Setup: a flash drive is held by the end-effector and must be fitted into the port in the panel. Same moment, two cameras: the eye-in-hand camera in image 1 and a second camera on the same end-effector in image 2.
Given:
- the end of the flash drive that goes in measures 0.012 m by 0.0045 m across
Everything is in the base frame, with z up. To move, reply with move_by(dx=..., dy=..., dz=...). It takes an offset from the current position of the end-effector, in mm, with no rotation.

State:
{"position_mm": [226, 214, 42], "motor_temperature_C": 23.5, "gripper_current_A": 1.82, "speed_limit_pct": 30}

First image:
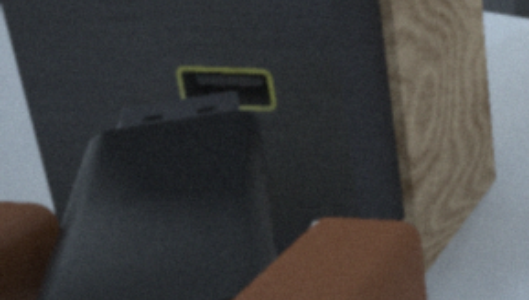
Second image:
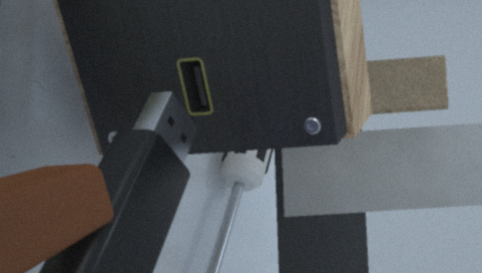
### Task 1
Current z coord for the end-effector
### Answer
42 mm

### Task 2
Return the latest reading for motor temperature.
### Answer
23.5 C
